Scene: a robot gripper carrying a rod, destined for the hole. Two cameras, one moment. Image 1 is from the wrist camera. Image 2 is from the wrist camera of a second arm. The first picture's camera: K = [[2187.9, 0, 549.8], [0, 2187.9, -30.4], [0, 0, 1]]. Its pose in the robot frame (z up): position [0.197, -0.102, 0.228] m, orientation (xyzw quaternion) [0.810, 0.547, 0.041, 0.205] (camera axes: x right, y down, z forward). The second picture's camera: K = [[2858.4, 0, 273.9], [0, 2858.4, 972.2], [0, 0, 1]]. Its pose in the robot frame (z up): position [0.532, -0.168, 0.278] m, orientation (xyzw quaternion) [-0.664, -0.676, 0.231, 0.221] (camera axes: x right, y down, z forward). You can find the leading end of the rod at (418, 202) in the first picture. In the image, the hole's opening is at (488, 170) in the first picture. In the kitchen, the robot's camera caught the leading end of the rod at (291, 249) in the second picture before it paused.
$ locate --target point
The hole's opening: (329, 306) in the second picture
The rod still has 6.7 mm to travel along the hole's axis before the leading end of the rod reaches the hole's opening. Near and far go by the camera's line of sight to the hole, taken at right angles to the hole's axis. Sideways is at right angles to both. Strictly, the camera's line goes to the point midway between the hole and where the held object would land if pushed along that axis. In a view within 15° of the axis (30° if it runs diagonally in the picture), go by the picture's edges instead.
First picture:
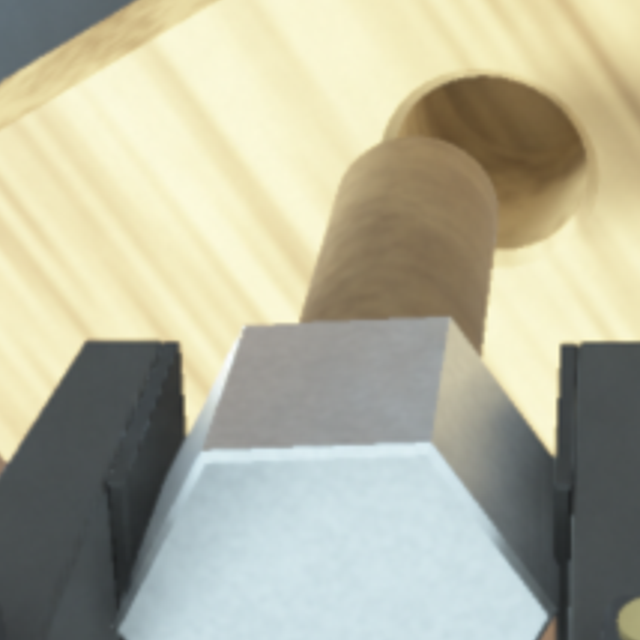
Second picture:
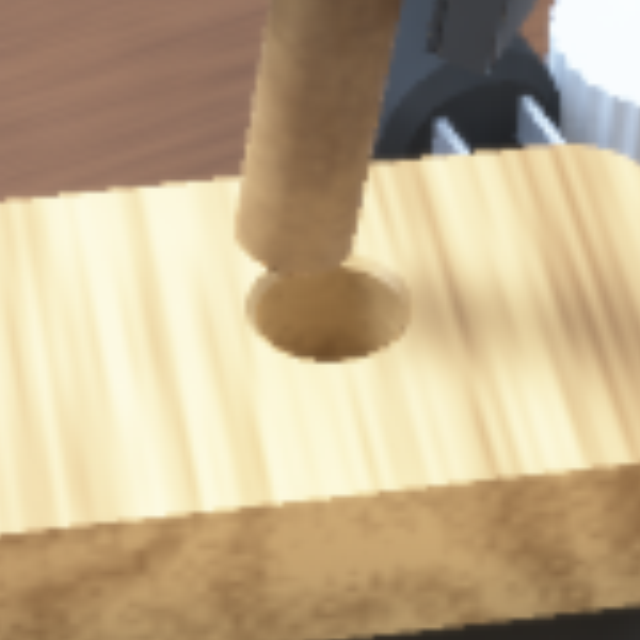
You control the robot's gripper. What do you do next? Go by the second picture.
Swing the rod's tail end 8° to the left, pivoting on its tip. Shift the rod 4 mm to the right and 2 mm toward the viewer. Then guide it straight in.
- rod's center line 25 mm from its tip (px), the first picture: (390, 341)
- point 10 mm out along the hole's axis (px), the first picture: (466, 224)
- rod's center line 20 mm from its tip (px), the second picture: (317, 103)
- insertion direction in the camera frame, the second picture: [0.01, 0.61, 0.80]
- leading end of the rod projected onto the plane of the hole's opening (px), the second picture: (291, 295)
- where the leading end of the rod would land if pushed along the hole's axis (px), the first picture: (434, 166)
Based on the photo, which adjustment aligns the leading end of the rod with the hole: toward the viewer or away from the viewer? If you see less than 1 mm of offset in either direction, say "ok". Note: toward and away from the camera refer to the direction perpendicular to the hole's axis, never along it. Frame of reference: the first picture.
toward
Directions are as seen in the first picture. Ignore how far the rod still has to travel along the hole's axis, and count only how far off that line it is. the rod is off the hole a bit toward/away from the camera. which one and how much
away, 2 mm
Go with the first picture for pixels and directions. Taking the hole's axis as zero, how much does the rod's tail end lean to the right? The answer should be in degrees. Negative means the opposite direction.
+5
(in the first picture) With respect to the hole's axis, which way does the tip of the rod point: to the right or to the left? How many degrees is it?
left, 5°
